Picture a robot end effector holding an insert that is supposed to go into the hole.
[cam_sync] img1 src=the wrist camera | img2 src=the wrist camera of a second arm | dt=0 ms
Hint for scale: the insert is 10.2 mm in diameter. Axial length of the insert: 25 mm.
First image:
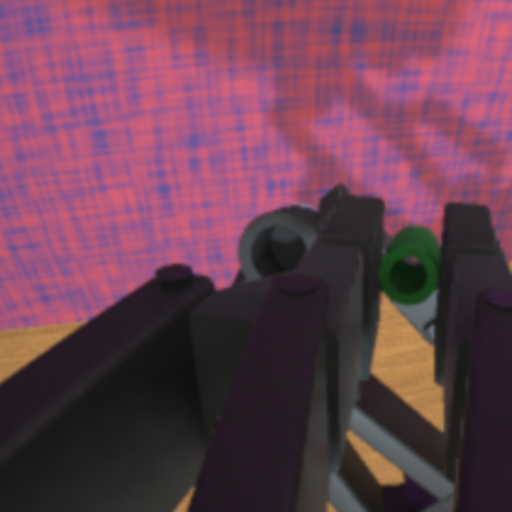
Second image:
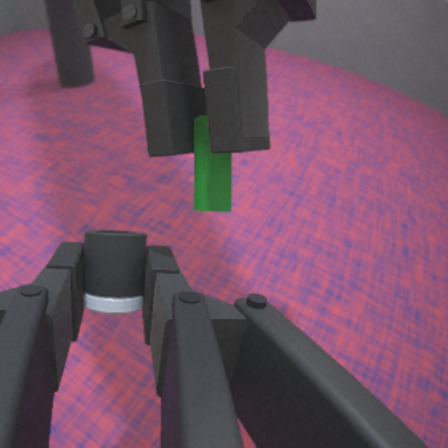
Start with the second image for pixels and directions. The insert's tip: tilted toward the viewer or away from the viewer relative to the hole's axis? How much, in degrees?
Away, 1 degree

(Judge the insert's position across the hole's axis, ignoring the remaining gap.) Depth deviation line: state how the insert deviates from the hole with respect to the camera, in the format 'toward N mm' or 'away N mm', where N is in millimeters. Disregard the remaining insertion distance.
toward 14 mm

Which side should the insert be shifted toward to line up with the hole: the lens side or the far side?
the far side

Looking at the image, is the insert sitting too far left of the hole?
No

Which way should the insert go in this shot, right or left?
It should go left.

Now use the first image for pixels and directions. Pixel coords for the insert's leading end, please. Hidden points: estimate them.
(414,249)

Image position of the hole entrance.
(278,254)

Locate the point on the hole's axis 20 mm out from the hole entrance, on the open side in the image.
(253,270)

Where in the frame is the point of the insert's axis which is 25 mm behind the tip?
(408,275)

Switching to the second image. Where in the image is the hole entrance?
(115,231)

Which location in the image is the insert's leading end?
(212,211)

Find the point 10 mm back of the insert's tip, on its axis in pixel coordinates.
(213,174)

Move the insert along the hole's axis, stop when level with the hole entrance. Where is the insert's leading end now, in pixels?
(210,240)

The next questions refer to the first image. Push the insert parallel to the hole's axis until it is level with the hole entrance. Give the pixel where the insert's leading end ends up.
(415,244)

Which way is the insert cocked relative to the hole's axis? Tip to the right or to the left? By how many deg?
Right, 1 degree

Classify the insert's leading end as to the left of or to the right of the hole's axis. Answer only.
Right

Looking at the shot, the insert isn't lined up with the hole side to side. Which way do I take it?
Left
